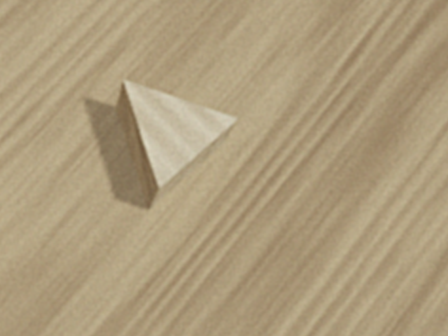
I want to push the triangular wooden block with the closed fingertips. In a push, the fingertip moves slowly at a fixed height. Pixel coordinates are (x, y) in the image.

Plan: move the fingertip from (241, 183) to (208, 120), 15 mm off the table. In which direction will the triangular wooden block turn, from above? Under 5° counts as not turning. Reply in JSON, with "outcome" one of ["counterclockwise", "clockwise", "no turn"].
{"outcome": "counterclockwise"}
